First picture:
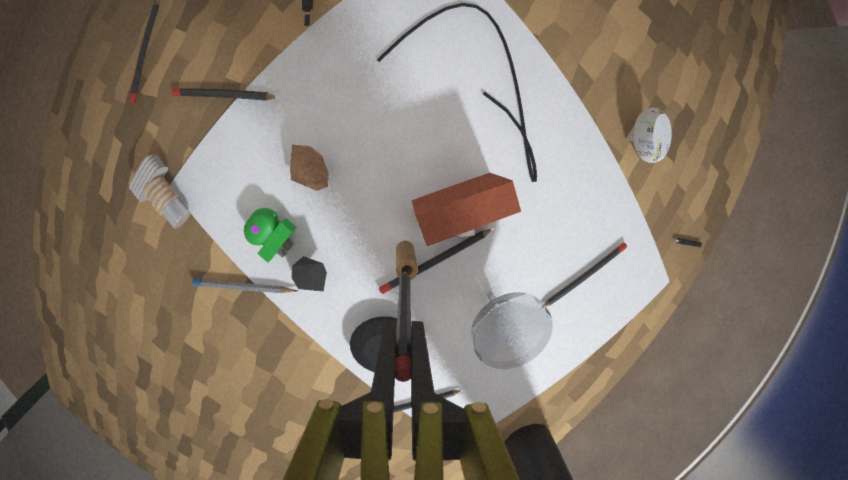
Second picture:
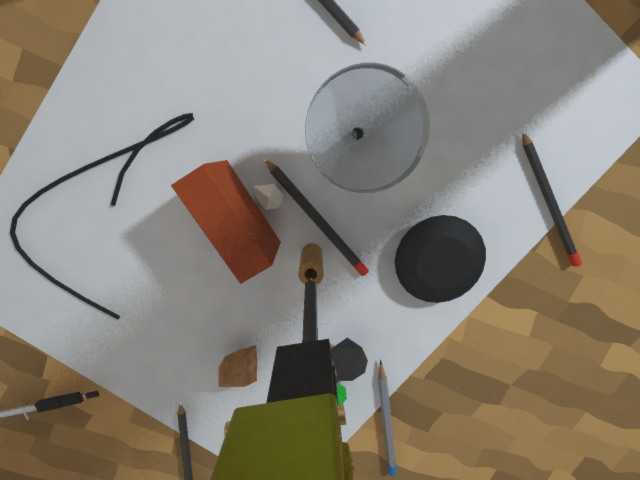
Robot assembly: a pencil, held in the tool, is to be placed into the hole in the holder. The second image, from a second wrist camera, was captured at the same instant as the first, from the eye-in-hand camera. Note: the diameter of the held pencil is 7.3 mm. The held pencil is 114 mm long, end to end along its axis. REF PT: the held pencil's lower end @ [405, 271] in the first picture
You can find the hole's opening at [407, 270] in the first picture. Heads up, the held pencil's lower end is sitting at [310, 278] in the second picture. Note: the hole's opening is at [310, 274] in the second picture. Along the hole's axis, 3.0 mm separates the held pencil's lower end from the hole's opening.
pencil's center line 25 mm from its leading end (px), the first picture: [404, 286]
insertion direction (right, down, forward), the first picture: [-0.06, -0.29, 0.96]
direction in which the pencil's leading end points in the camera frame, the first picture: [-0.03, -0.29, 0.96]
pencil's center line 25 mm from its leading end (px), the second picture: [310, 295]
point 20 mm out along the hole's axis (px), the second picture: [310, 286]
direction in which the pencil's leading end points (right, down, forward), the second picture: [-0.03, -0.29, 0.96]
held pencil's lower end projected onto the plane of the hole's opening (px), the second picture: [310, 277]
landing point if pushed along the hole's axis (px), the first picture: [404, 270]

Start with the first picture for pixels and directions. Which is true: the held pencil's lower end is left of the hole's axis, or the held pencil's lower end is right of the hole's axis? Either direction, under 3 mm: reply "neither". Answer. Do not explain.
neither

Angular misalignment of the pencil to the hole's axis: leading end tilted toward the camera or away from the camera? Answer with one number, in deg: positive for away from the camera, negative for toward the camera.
0

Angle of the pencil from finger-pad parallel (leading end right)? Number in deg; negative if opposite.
0
